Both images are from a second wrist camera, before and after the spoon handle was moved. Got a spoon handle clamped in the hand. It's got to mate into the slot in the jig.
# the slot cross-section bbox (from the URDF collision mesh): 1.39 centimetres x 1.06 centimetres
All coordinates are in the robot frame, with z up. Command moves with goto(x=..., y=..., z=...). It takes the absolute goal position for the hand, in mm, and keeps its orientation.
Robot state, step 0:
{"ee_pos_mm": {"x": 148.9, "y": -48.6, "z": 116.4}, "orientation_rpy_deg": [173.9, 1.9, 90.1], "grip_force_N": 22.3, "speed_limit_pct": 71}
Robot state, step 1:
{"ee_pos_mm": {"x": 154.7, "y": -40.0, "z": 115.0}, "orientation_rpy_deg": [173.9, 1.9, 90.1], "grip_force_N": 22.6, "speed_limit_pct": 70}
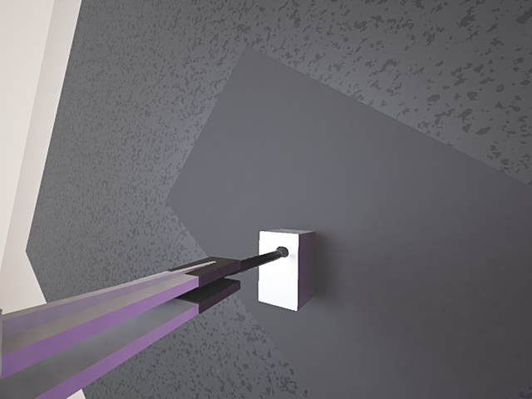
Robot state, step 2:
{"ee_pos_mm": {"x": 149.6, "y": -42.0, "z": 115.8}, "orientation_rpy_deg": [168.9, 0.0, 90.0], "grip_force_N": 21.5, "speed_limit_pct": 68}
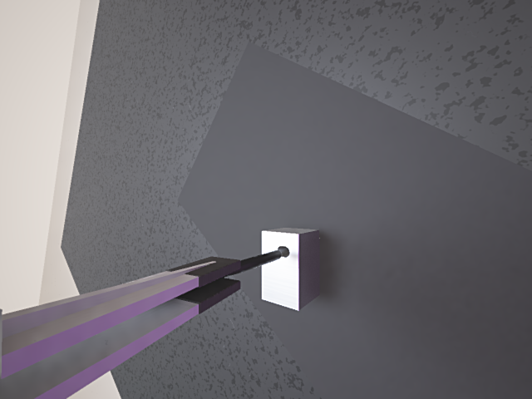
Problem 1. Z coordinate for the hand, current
115.8

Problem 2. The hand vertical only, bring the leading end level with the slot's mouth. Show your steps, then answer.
Now at {"x": 149.6, "y": -42.0, "z": 115.8}
Move by {"x": 0.0, "y": 0.0, "z": -11.7}
x: 149.6 + 0.0 = 149.6
y: -42.0 + 0.0 = -42.0
z: 115.8 - 11.7 = 104.1
Answer: goto(x=149.6, y=-42.0, z=104.1)

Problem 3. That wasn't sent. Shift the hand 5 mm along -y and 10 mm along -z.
goto(x=149.6, y=-47.0, z=105.8)
